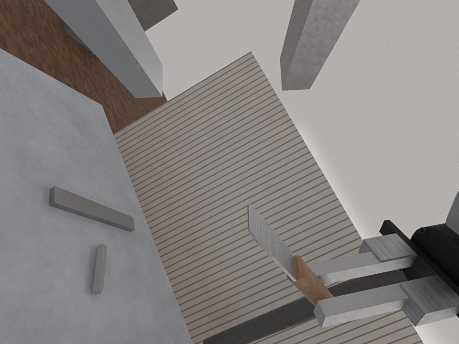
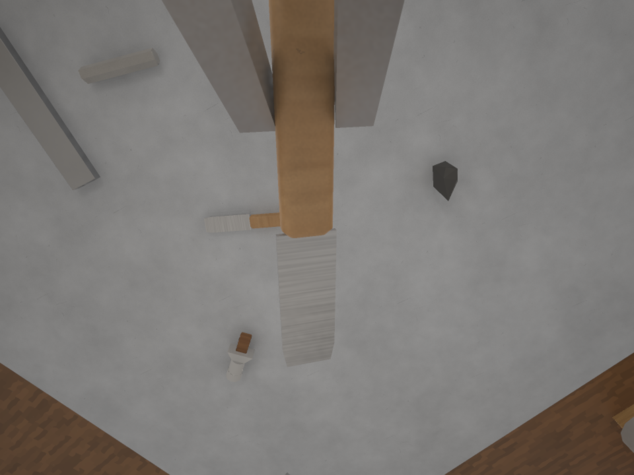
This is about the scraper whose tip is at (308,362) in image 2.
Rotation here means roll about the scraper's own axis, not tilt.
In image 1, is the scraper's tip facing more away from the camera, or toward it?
toward
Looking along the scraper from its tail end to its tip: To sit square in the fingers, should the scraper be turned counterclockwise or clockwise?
clockwise
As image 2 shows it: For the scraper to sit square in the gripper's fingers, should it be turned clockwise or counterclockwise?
clockwise
